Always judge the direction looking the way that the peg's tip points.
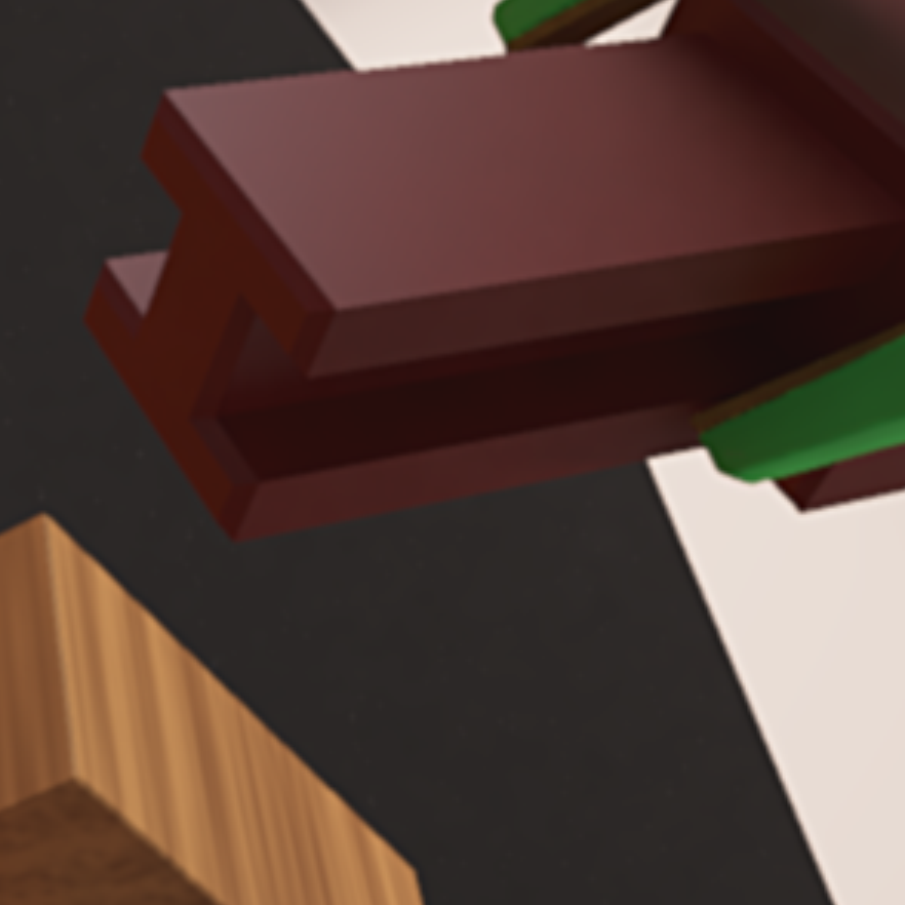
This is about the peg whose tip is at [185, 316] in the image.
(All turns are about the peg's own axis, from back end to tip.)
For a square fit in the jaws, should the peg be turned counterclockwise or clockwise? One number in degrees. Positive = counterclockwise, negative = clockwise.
+18
